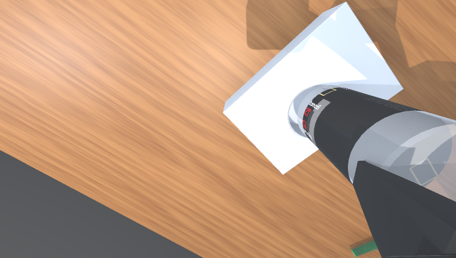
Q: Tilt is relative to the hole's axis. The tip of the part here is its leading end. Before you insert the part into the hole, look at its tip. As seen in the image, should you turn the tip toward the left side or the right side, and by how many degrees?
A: The right side, 2.4 degrees
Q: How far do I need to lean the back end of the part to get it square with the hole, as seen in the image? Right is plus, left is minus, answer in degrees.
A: -2.4°
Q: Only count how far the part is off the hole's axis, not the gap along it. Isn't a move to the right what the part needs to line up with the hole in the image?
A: No
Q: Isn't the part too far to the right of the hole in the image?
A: Yes
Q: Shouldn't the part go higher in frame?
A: No
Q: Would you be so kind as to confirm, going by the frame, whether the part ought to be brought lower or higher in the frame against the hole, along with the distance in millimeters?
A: Lower, 4.3 mm
